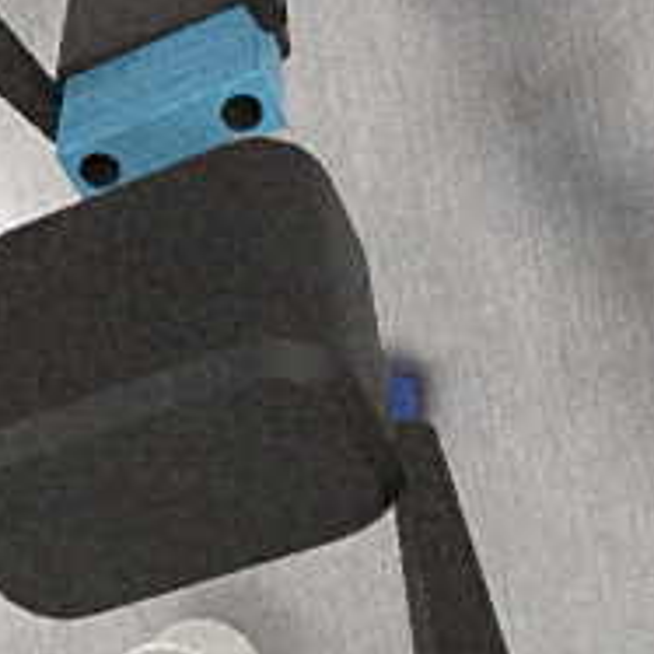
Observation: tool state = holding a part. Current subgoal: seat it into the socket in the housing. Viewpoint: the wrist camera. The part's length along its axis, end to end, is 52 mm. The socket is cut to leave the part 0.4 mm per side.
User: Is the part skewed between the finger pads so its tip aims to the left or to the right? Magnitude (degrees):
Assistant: 0°
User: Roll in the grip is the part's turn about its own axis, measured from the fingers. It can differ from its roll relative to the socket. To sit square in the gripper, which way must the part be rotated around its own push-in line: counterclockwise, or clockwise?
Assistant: It must be rotated clockwise, by 27 degrees.
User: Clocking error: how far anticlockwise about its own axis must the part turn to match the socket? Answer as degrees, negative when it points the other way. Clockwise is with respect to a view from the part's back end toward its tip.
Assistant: 0
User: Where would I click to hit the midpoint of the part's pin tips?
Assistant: [169, 176]
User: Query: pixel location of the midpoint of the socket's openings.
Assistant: [169, 142]
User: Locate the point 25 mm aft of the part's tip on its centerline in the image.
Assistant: [166, 311]
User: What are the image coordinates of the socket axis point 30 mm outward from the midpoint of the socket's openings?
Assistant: [165, 296]
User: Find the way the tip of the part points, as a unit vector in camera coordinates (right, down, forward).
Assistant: [-0.01, -0.65, 0.76]
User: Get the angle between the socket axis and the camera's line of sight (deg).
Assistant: 32°
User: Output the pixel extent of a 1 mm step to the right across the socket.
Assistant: 8.3
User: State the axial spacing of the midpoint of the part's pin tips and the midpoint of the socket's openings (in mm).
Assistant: 7.4 mm
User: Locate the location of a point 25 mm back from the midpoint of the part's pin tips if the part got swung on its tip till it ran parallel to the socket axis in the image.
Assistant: [165, 311]
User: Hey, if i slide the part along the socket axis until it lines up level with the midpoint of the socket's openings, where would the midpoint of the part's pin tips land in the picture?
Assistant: [170, 143]
